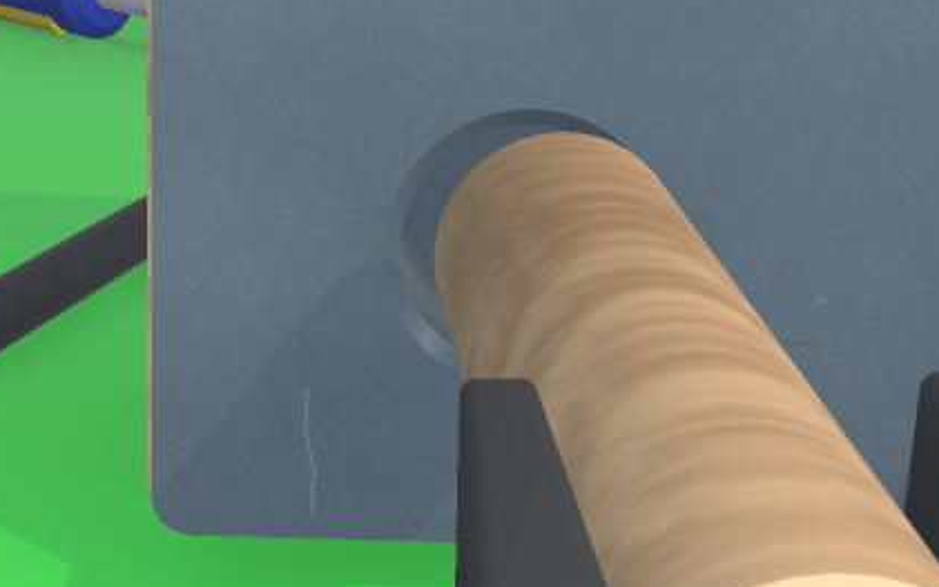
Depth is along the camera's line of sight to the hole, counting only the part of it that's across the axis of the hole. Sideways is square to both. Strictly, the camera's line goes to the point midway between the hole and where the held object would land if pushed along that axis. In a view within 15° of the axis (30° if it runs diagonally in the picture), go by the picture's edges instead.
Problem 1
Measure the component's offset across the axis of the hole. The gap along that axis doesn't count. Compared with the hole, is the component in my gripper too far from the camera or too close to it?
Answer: It's too close to the camera.

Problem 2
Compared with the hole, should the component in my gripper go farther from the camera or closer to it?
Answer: It should go farther from the camera.

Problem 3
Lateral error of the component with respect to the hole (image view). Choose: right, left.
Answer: Right

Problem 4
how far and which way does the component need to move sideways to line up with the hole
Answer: 3 mm left

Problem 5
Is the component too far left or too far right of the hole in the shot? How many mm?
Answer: Right, 3 mm
